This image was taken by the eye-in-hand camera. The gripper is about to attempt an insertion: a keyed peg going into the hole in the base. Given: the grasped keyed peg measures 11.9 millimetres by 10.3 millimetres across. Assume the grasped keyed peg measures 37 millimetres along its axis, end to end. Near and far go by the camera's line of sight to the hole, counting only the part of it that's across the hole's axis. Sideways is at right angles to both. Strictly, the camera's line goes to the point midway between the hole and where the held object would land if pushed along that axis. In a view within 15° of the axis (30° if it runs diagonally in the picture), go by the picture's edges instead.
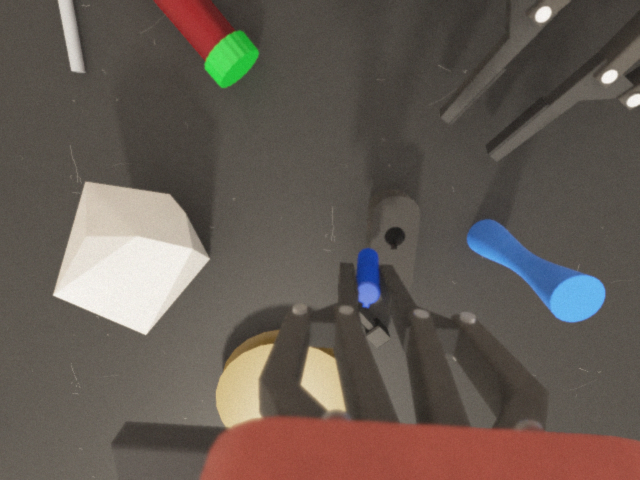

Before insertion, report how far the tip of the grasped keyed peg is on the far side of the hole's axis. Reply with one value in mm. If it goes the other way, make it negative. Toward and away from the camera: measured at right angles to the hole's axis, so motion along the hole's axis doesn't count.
1

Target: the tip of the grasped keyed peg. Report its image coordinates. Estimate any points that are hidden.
(367, 256)

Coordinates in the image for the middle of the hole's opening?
(394, 236)

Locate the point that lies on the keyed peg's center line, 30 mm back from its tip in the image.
(367, 285)

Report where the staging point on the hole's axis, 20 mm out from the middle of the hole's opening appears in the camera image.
(403, 249)

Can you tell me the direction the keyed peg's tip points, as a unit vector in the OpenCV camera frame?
[0.16, -0.35, 0.92]

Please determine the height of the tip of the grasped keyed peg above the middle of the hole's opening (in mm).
9 mm

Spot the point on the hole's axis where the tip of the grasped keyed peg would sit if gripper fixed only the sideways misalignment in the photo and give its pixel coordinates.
(398, 241)

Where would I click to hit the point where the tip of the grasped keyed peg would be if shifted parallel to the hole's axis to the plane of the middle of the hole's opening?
(366, 251)
